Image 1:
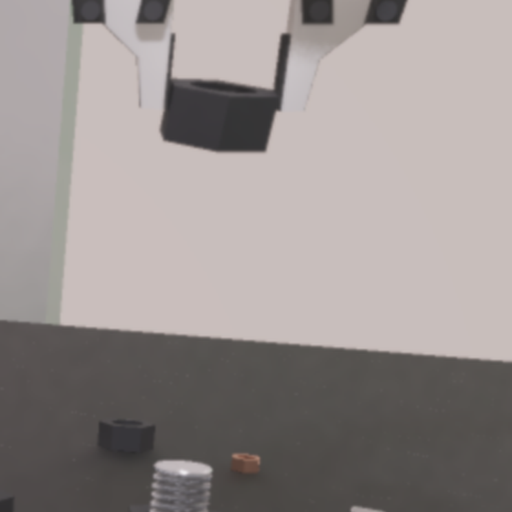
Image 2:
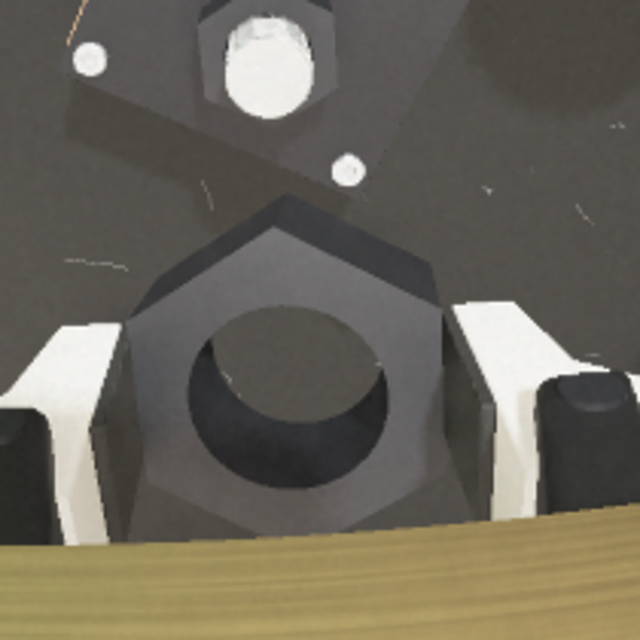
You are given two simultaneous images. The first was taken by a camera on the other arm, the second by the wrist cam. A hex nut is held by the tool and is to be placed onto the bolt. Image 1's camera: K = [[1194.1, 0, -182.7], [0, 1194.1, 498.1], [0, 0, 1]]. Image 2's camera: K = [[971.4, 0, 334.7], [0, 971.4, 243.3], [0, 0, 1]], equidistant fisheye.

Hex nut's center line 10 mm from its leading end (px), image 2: (290, 384)
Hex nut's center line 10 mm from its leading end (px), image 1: (220, 102)
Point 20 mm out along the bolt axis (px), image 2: (270, 116)
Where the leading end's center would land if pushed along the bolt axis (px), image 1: (176, 466)
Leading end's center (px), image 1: (211, 142)

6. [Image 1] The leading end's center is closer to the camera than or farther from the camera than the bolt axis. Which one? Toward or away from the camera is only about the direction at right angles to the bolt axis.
Closer

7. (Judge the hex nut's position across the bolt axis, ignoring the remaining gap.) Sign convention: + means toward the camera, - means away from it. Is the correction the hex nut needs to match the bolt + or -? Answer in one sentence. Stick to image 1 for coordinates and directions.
The correction is -.

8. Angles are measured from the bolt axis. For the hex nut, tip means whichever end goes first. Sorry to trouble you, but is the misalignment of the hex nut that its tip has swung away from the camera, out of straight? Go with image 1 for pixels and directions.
Yes
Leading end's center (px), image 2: (298, 343)
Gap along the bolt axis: 86.1 mm
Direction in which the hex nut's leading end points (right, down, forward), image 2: [0.03, -0.25, 0.97]
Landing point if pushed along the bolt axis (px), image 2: (279, 74)
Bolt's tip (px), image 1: (183, 466)
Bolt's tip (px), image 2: (269, 78)
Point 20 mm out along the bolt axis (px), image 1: (191, 394)

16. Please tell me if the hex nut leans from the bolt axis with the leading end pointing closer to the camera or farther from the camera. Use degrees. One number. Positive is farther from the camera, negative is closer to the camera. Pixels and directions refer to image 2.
+13

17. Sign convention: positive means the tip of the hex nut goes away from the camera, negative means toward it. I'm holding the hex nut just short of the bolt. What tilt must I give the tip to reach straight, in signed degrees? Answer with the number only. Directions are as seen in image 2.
-13
